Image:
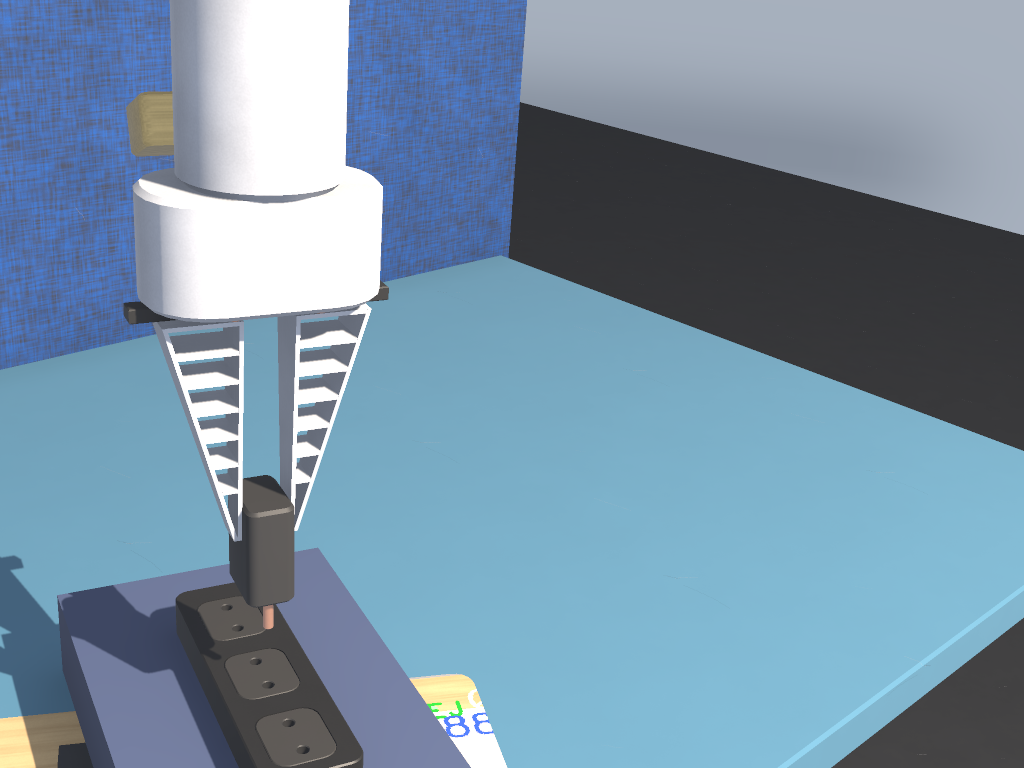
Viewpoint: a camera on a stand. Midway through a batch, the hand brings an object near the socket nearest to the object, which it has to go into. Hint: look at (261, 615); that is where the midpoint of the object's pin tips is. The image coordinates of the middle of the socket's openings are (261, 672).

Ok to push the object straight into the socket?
Yes. It's lined up and straight, so slide it straight in.

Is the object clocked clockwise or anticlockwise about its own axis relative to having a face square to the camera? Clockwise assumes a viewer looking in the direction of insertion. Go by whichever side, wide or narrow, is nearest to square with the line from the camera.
anticlockwise
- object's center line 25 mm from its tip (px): (261, 567)
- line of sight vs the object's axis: 57 deg
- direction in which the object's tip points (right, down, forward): [-0.07, 0.92, 0.39]
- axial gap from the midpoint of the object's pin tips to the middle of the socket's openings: 30.3 mm
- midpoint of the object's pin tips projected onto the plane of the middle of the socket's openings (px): (262, 672)
